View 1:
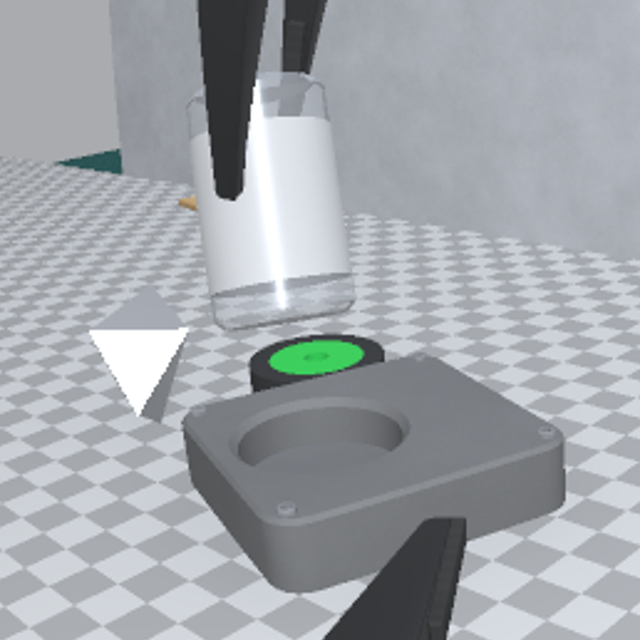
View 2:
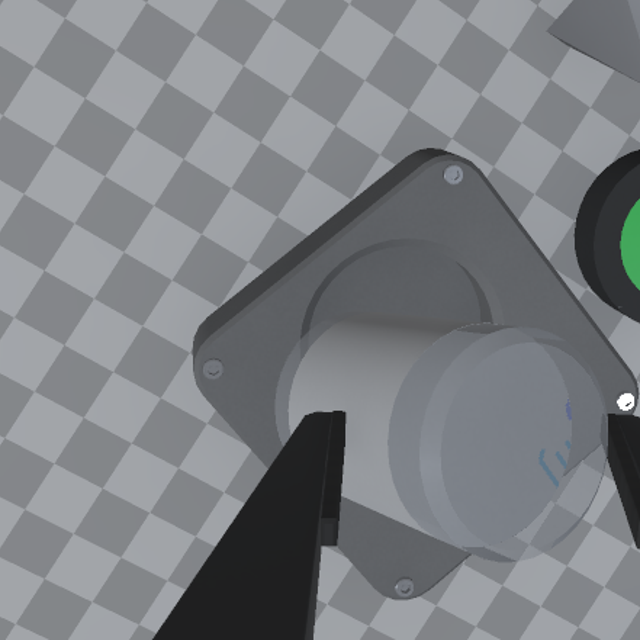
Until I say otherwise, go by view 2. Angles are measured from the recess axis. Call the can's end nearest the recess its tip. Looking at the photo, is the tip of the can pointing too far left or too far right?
It's pointing too far left.
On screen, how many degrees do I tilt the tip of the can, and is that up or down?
9°, up
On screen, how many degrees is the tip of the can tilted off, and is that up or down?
9°, down
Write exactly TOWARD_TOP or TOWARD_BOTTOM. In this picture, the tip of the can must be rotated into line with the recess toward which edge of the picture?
TOWARD_TOP
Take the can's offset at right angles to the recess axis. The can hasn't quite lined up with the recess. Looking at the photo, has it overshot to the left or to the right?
It has overshot to the left.
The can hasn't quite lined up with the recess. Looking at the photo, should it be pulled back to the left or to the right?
It should be pulled back to the right.
